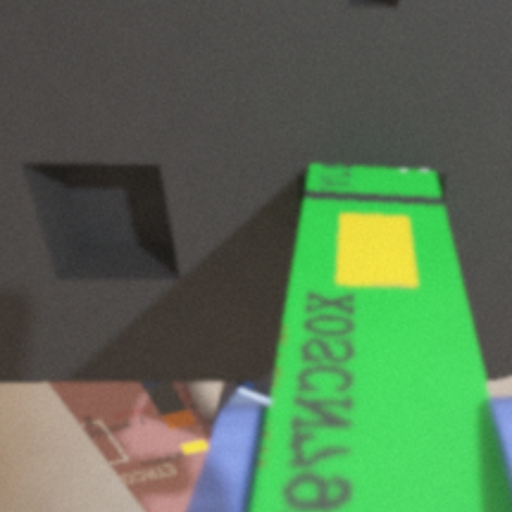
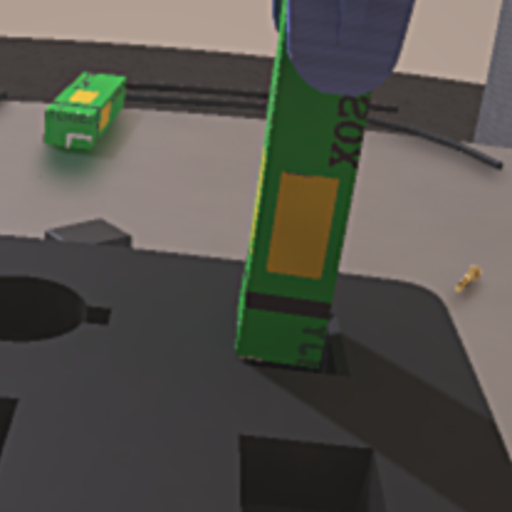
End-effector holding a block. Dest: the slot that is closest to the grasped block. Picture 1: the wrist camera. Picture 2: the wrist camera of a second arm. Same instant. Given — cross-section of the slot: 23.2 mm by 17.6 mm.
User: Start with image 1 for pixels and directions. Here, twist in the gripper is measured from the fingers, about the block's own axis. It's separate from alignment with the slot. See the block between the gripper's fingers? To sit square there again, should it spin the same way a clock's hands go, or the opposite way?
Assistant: It should spin the opposite way to a clock's hands, by 4.9°.
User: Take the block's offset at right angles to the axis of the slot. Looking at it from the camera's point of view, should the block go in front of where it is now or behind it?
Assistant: behind
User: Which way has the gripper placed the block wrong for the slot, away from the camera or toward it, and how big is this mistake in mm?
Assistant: Toward the camera, 3.5 mm.
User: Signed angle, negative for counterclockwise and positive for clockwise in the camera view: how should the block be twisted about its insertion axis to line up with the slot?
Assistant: -3.0°
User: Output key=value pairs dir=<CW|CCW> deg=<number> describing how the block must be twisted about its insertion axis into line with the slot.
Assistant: dir=CCW deg=3.0
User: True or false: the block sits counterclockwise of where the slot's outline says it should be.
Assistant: False.
